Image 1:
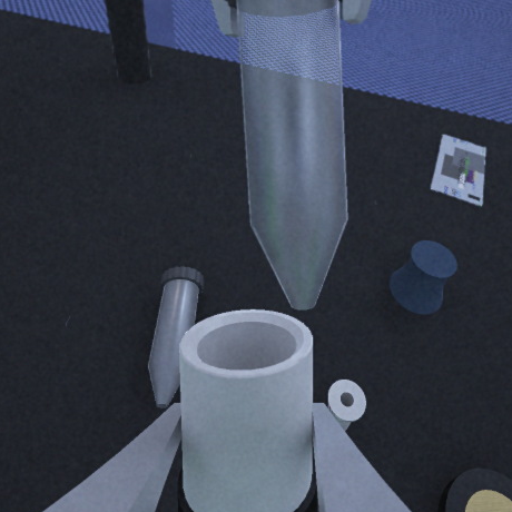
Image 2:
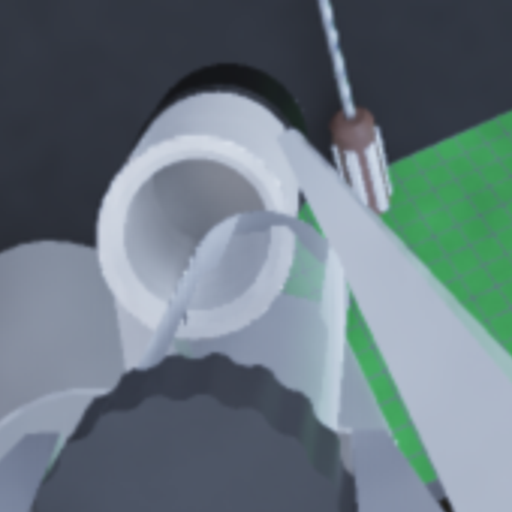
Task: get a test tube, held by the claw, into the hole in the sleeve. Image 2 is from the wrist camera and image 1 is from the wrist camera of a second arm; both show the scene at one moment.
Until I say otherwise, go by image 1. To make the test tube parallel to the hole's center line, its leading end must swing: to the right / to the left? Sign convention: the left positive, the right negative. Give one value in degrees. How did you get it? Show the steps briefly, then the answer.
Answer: Leading end at (303, 305)
50 mm back along its center line: (292, 108)
If it were straight, that would be at (304, 107)
The difference has a component of 10.8 px to the left
At about 4.08 px/mm, that's 10.8 / 4.08 = 2.6 mm
Its tail end leans asin(2.6 / 50) = 3° that way, so its leading end points to the right
Answer: 3
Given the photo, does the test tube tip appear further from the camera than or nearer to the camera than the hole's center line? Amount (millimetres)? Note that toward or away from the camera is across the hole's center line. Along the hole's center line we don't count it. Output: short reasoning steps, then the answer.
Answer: Image 1: leading end at (303, 305), hole at (247, 337)
Image 2: leading end at (279, 243), hole at (195, 237)
Let g be the gap along the axis, d the offset away from image 1's camera, and s the offset to the right in image 1
s ≈ 14.8 mm
In image 1 it looks 6.9 mm out along the axis: 0.89 g + 0.46 d - 0.03 s = 6.9
In image 2 it looks -3.7 mm out along the axis: 0.33 g - 0.61 d - 0.72 s = -3.7
Solving: g = 11.1 mm, d = -5.4 mm
Answer: 5.4 mm nearer
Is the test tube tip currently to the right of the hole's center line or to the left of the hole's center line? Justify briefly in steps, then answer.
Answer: Leading end at (303, 305), hole at (247, 337)
Gap along the axis ≈ 11.2 mm
Pushed straight in, it lands at (303, 346)
Its miss has a component of 55.8 px to the right
Scale that way ≈ 3.77 px/mm
Offset = 55.8 / 3.77 = 14.8 mm
Answer: Right
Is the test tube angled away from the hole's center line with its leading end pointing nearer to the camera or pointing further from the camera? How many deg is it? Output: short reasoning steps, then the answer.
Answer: If it were straight, the test tube would be seen about 66° from end-on
It's seen about 68° from end-on
Its tail end leans 68 - 66 = 2° further from the camera, so its leading end points nearer to the camera
Answer: 2° nearer
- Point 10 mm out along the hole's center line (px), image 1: (246, 301)
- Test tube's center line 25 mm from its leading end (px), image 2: (263, 302)
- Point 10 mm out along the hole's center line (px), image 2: (188, 257)
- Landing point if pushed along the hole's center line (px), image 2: (282, 222)
